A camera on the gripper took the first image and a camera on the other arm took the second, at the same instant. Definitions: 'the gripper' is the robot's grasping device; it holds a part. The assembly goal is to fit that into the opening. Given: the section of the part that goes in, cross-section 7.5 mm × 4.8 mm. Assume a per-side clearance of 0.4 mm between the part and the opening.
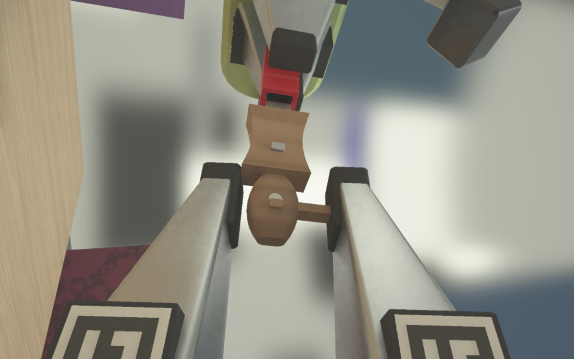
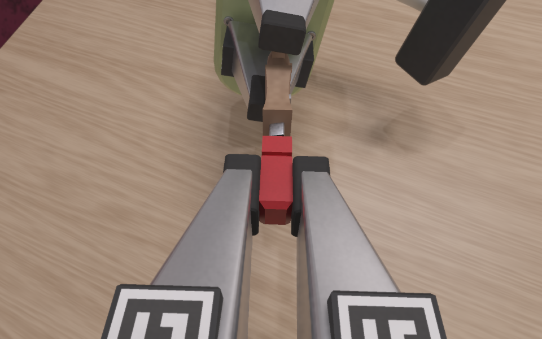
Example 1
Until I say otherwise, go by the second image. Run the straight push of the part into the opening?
Yes. It's lined up and straight, so push it straight in.
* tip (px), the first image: [277, 108]
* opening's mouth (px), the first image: [278, 101]
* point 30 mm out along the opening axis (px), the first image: [275, 178]
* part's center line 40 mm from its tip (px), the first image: [272, 220]
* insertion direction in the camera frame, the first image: [0.01, -0.80, 0.60]
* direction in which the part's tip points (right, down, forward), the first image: [0.02, -0.80, 0.60]
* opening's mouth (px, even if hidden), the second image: [276, 148]
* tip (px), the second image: [276, 142]
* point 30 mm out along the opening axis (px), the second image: [278, 85]
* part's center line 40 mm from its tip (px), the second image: [278, 64]
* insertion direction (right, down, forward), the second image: [-0.03, 0.80, -0.61]
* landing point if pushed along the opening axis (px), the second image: [276, 149]
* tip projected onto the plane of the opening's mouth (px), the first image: [277, 101]

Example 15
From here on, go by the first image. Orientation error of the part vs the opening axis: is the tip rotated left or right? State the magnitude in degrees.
0 deg
